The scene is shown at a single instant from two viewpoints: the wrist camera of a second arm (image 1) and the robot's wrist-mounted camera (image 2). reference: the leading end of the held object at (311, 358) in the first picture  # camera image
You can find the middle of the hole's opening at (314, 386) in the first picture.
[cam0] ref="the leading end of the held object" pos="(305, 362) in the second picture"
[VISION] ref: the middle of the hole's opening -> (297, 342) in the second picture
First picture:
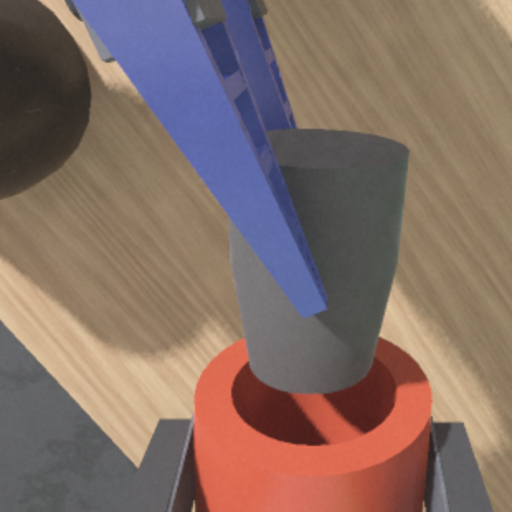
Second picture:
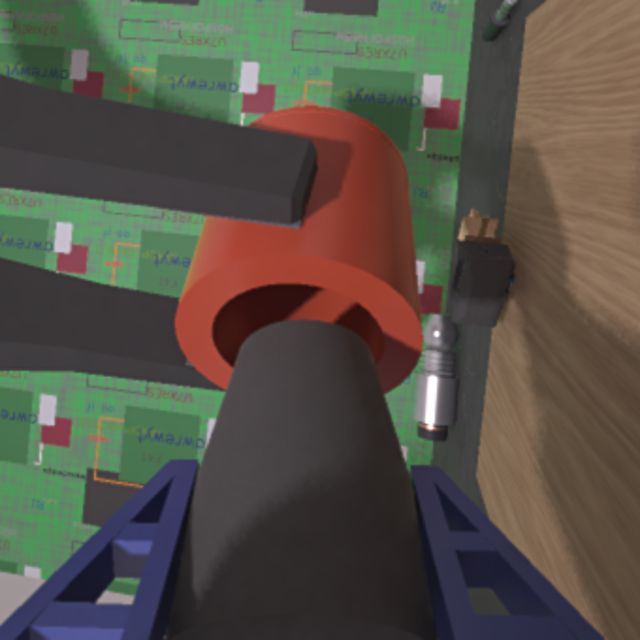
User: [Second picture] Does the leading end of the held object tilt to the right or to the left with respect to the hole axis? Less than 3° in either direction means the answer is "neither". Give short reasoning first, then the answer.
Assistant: Leading end at (305, 362)
30 mm back along its center line: (302, 547)
If it were straight, that would be at (289, 547)
The difference has a component of 13.8 px to the right
At about 7.21 px/mm, that's 13.8 / 7.21 = 1.9 mm
Its tail end leans asin(1.9 / 30) = 4° that way, so its leading end points to the left
=> Left
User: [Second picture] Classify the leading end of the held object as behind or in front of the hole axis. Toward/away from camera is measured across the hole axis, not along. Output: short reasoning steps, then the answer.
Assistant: The second picture: leading end at (305, 362), hole at (297, 342)
The first picture: leading end at (311, 358), hole at (314, 386)
Let g be the gap along the axis, d the offset away from the second picture's camera, and s the offset to the right in the second picture
s ≈ 1.8 mm
In the second picture it looks 3.3 mm out along the axis: 0.8 g + 0.59 d - 0.01 s = 3.3
In the first picture it looks -1.0 mm across the axis (right is positive): 1.0 d + 0.05 s = -1.0
Solving: g = 5.0 mm, d = -1.1 mm
=> In front
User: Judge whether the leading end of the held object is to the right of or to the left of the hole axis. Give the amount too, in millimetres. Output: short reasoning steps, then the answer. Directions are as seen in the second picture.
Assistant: Leading end at (305, 362), hole at (297, 342)
Gap along the axis ≈ 4.9 mm
Pushed straight in, it lands at (307, 339)
Its miss has a component of 9.7 px to the right
Scale that way ≈ 5.42 px/mm
Offset = 9.7 / 5.42 = 1.8 mm
=> 1.8 mm right
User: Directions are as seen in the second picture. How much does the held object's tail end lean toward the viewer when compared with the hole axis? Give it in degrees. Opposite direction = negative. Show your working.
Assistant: Leading end at (305, 362)
30 mm back along its center line: (302, 547)
If it were straight, that would be at (289, 547)
The difference has a component of 0.4 px toward the viewer
At about 2.94 px/mm, that's 0.4 / 2.94 = 0.1 mm
Its tail end leans asin(0.1 / 30) = 0° that way
=> 0
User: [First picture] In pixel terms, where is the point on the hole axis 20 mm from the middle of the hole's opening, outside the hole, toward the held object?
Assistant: (318, 293)
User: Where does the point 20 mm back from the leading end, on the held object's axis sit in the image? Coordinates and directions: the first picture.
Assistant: (314, 262)
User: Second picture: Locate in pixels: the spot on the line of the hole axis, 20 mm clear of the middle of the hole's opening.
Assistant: (286, 446)
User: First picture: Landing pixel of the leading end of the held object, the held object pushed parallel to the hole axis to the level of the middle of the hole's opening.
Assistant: (310, 380)
